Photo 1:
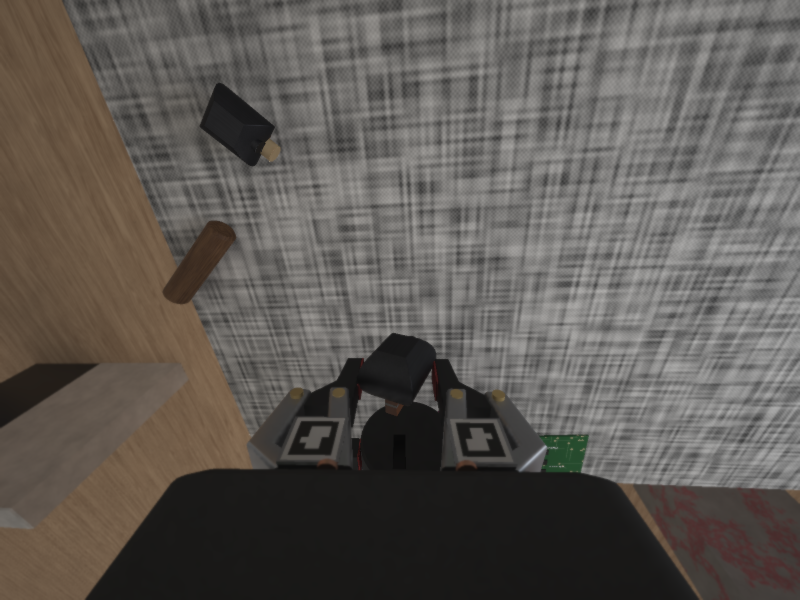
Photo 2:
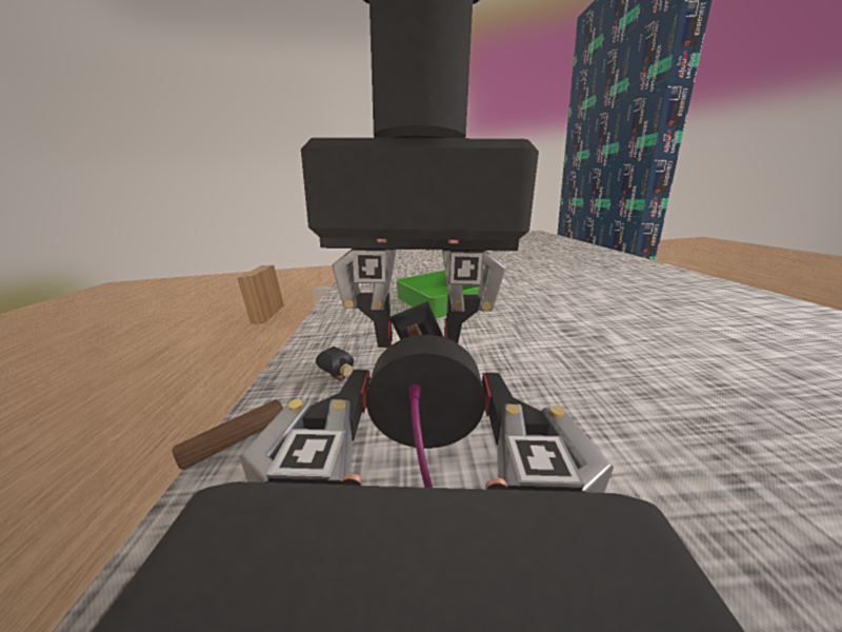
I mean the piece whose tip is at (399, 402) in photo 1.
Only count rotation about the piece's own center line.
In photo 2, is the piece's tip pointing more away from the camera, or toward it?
toward
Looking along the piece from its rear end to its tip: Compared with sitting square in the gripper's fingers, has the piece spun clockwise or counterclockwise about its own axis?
clockwise
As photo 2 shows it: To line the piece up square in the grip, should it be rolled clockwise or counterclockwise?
clockwise
